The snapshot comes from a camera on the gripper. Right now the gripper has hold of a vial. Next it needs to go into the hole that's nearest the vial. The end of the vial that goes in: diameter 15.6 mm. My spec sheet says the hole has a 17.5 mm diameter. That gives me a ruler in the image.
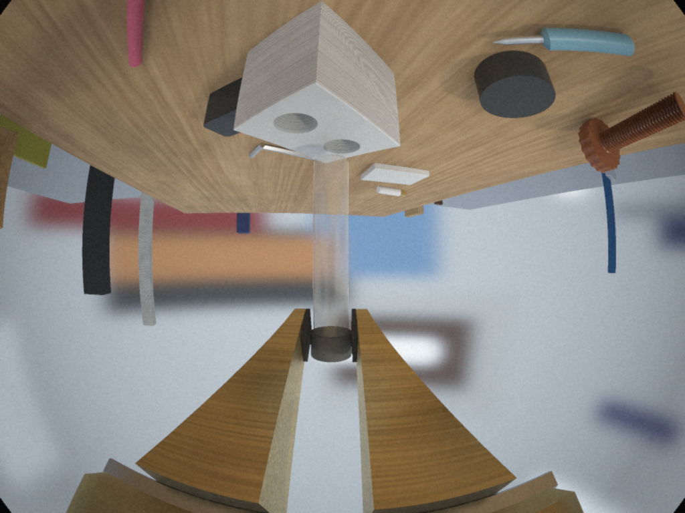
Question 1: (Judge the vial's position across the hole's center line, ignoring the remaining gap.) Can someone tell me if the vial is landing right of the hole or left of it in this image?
It's landing left of it.

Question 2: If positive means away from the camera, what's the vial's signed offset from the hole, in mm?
-3.3 mm

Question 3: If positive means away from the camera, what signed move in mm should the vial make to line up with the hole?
+3.3 mm
